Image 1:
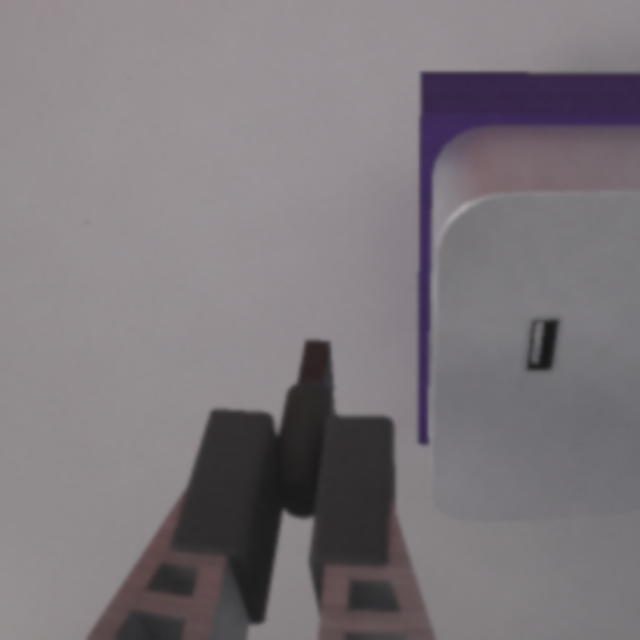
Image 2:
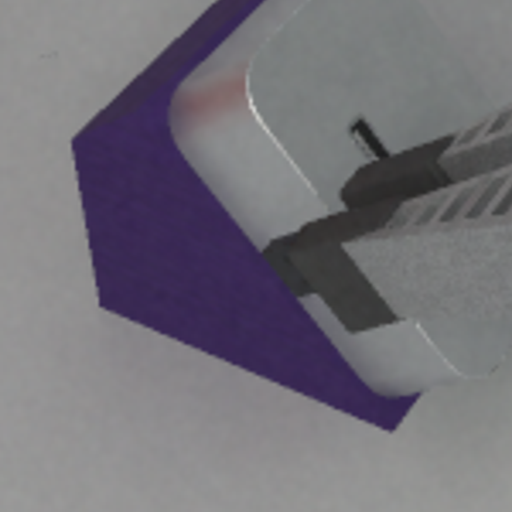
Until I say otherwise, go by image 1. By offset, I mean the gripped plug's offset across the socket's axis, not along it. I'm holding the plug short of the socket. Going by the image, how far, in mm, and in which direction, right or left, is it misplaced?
40.1 mm, left

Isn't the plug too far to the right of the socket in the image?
No

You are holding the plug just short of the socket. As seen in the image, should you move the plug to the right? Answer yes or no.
Yes
